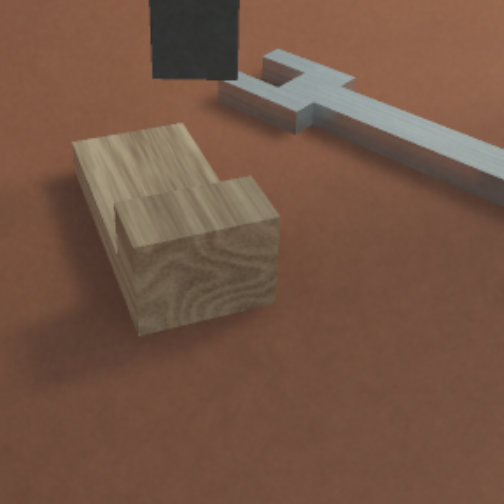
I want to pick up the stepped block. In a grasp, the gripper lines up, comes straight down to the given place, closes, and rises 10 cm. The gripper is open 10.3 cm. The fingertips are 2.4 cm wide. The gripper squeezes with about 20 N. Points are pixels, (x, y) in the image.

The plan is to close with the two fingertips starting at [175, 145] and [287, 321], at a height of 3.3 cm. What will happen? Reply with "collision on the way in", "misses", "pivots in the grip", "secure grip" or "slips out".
secure grip
